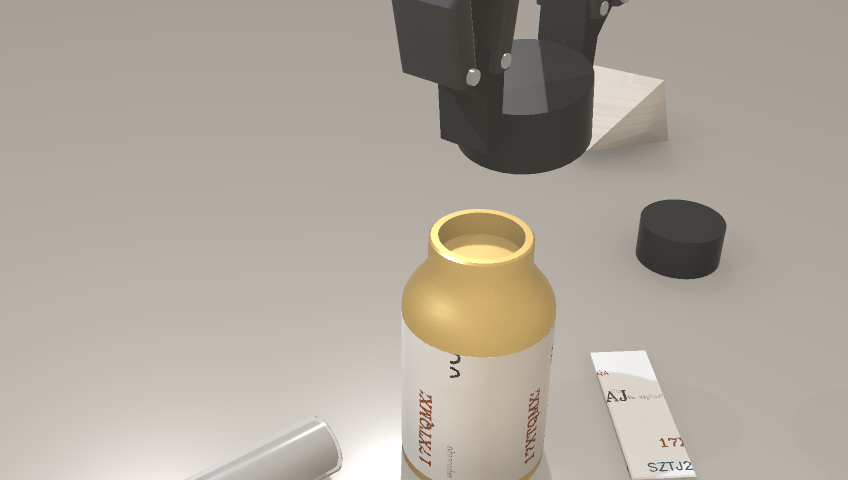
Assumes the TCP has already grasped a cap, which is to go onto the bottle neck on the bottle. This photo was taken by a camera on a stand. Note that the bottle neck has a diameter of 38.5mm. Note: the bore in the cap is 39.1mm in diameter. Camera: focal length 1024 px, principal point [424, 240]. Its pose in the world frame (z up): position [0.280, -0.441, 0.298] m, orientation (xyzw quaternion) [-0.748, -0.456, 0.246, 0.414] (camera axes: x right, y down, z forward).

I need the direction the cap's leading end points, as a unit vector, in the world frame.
[-0.10, 0.14, -0.99]
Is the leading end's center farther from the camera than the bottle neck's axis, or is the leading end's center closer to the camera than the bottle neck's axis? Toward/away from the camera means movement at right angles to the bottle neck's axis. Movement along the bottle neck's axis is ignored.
Closer
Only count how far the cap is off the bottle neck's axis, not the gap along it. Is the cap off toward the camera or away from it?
toward
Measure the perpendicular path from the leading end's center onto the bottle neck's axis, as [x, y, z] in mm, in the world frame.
[-17.1, -3.5, 0.0]
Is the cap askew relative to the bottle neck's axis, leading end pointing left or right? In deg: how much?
3.6 degrees right
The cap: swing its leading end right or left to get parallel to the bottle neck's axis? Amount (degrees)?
3.6 degrees left
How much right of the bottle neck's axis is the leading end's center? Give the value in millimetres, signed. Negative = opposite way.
+12
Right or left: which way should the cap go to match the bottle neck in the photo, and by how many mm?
Left, 12 mm
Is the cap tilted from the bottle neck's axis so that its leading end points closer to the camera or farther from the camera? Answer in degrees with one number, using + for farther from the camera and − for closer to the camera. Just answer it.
+8.9
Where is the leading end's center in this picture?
[523, 133]
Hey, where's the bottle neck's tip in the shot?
[481, 235]
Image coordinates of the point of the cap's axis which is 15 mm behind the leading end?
[523, 94]
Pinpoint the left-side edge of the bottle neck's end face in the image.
[430, 232]
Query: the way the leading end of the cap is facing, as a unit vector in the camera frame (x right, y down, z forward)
[0.07, 0.75, 0.65]
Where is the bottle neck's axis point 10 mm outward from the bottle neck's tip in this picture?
[482, 211]
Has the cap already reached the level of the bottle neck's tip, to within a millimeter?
No
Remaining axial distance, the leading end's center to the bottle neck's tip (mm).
47 mm
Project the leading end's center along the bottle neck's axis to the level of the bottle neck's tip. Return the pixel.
[515, 256]
